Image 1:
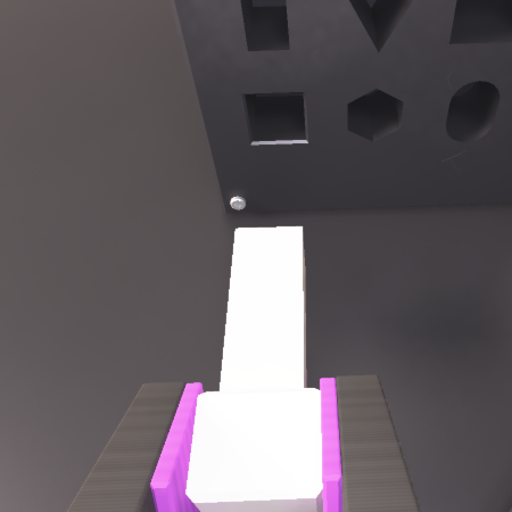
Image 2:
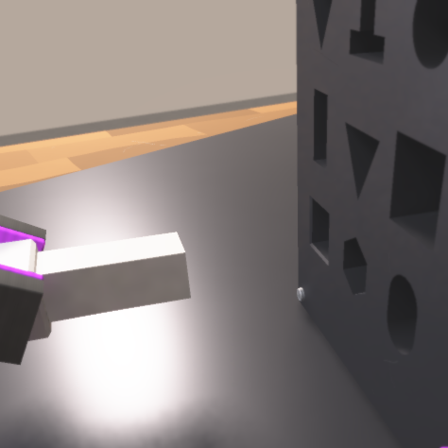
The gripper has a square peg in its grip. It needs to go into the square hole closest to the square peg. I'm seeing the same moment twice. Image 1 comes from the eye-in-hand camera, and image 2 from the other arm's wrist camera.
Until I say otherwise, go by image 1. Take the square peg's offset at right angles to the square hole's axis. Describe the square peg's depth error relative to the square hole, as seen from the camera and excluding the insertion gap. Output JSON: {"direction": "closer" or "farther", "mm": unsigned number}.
{"direction": "farther", "mm": 4}
